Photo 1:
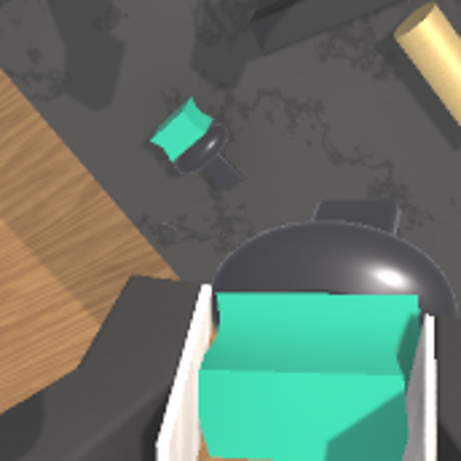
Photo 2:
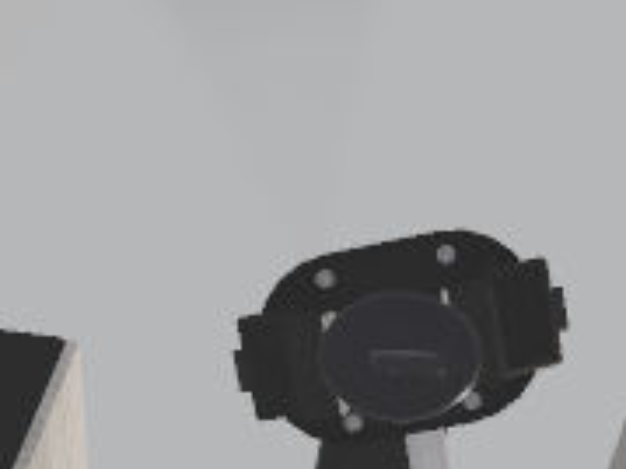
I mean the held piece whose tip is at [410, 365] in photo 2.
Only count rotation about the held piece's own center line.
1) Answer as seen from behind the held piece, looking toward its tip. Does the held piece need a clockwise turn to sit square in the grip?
yes
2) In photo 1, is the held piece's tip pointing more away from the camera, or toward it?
away
